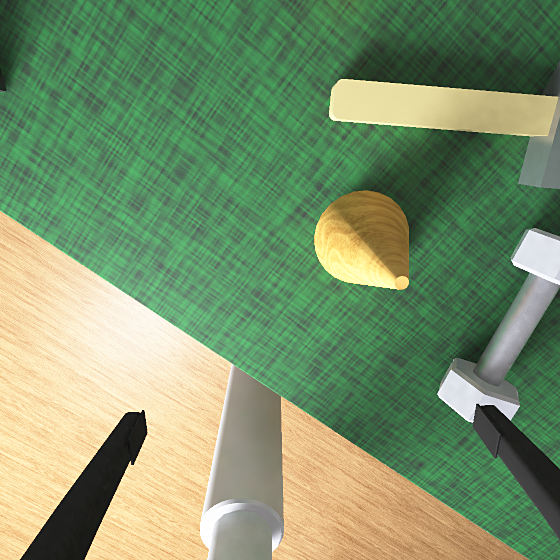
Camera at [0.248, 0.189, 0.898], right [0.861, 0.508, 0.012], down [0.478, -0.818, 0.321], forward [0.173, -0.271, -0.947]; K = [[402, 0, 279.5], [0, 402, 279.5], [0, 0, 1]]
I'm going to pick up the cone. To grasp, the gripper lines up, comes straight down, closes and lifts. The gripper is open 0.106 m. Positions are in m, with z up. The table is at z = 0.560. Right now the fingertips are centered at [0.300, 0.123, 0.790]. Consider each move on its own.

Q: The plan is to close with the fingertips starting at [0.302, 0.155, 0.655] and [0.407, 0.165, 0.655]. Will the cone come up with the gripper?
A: Yes

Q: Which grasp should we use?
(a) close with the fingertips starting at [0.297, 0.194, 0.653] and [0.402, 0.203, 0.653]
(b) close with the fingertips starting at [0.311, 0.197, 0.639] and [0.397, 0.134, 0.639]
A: (b)

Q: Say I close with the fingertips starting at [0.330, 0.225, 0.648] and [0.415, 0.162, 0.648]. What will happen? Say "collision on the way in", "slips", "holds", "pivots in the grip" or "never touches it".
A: never touches it

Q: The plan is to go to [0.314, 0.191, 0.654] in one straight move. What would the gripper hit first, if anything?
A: Nothing

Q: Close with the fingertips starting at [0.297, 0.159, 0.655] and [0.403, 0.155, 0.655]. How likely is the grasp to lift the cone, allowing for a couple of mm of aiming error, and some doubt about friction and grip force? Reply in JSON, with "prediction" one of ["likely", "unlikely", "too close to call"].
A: {"prediction": "likely"}
